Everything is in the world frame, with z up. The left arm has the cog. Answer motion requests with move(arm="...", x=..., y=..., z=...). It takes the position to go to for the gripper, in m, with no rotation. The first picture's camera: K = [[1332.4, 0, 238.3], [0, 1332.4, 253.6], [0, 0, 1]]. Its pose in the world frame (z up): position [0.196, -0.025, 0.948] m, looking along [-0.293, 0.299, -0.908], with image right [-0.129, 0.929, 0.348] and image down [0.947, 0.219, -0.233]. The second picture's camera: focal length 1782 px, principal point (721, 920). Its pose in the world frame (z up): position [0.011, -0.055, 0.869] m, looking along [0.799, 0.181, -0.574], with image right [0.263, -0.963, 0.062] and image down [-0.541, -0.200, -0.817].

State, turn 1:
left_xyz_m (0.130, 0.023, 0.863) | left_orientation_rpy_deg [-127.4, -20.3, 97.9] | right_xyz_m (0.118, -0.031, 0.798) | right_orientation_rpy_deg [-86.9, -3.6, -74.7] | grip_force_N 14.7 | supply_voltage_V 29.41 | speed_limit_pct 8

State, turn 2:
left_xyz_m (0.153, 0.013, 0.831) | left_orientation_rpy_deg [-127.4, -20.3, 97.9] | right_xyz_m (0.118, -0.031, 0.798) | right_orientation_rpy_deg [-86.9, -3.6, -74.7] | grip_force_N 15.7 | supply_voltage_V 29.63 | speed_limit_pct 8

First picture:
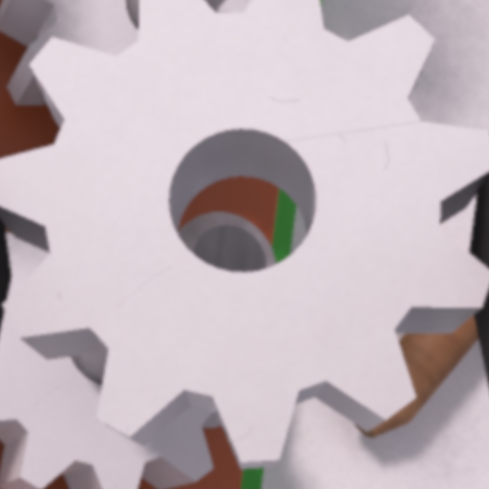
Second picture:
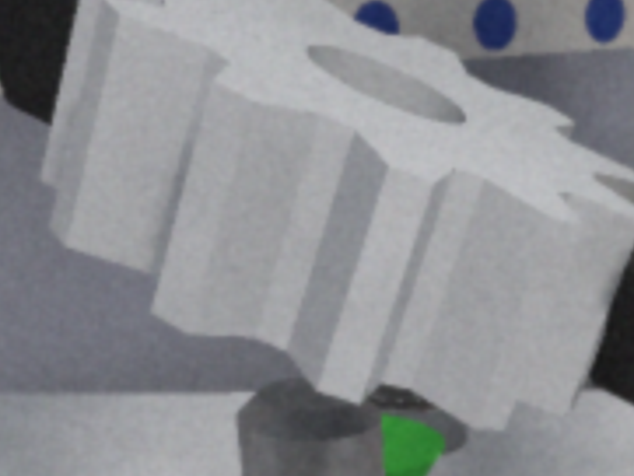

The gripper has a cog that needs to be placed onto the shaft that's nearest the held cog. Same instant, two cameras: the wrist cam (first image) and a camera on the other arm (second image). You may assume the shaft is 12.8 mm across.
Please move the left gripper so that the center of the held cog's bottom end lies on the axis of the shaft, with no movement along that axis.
move(arm="left", x=0.153, y=0.015, z=0.831)
